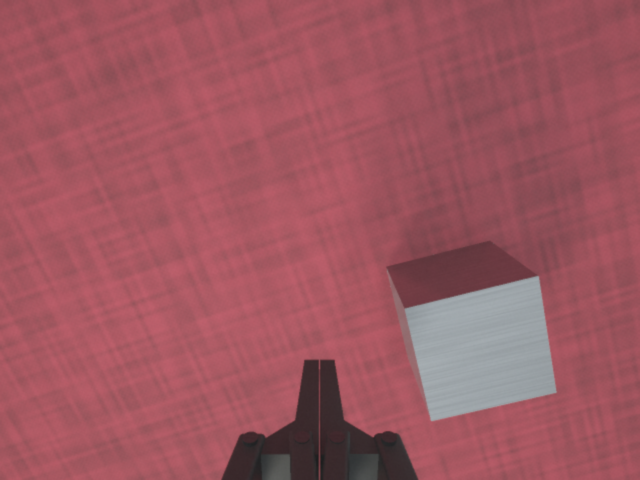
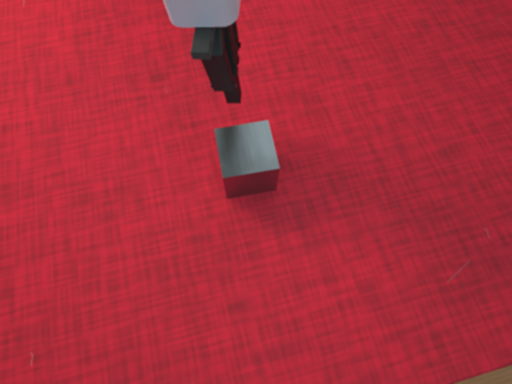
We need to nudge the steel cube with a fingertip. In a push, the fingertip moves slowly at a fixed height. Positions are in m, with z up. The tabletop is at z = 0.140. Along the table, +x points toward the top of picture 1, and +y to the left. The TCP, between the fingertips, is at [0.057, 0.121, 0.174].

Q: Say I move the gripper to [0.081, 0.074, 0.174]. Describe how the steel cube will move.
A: It slides, and turns clockwise by about 20° (seen from above).
